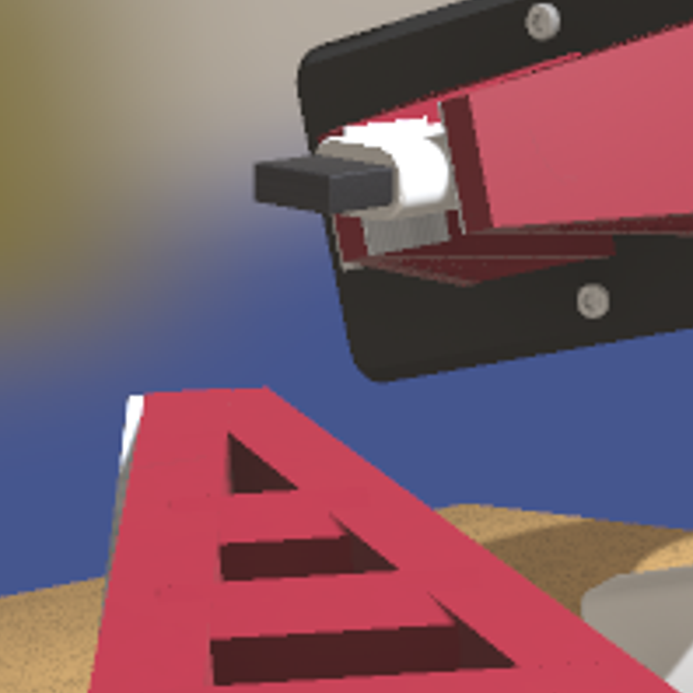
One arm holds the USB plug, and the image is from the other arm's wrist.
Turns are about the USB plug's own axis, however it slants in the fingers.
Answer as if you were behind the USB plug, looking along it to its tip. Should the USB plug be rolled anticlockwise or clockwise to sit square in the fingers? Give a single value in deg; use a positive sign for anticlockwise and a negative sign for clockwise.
-18
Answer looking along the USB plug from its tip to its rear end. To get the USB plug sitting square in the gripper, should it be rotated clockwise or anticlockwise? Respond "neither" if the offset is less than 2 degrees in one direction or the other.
Anticlockwise
